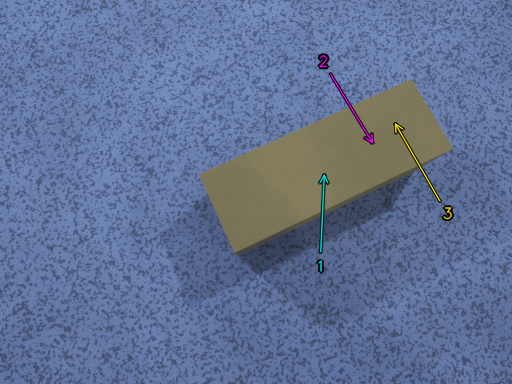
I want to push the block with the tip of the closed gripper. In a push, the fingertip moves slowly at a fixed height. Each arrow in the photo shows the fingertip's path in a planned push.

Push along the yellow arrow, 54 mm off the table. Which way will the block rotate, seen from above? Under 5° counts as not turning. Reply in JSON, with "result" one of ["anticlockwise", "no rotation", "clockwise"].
{"result": "anticlockwise"}

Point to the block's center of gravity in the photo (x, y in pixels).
(319, 173)
